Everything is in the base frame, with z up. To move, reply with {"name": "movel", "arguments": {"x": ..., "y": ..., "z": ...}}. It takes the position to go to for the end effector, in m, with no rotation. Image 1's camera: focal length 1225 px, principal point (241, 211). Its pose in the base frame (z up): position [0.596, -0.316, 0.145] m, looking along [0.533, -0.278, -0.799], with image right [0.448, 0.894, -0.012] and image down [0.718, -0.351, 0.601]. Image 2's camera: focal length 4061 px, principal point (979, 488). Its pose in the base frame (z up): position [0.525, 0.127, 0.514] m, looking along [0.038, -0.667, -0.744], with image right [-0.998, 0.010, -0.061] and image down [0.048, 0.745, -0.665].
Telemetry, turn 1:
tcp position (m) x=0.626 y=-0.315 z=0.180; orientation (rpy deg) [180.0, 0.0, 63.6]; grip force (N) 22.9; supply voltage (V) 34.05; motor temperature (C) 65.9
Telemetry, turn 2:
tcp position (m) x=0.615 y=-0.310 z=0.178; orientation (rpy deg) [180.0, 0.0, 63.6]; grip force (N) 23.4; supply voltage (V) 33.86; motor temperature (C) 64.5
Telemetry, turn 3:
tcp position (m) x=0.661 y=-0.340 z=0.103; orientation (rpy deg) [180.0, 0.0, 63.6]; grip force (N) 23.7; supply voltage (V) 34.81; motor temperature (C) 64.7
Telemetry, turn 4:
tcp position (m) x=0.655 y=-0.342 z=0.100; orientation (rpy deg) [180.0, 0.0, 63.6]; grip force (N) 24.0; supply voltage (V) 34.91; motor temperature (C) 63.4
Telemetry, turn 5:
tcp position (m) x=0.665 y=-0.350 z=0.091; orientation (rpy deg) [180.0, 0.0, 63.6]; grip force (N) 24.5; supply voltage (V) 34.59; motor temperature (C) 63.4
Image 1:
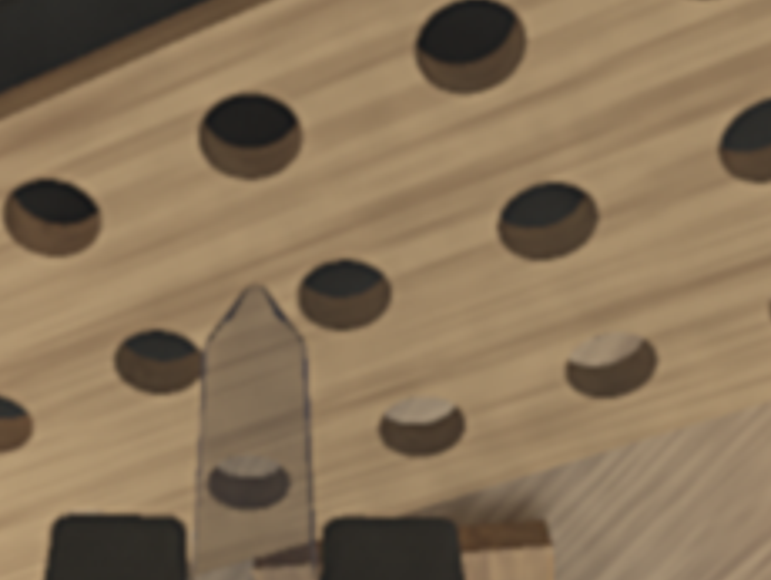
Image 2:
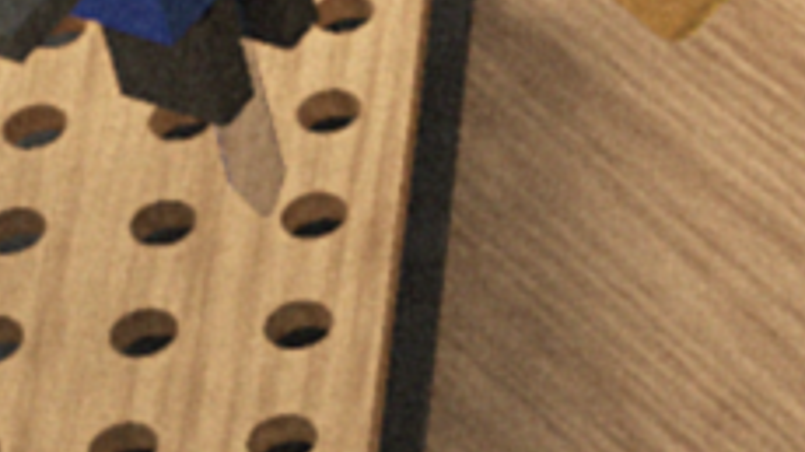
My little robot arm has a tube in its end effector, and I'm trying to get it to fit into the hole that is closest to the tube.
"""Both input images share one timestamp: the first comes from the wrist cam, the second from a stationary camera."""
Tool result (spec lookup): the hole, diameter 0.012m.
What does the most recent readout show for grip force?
24.5 N

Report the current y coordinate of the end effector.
-0.350

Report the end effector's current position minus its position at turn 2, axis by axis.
x=0.050 y=-0.040 z=-0.087
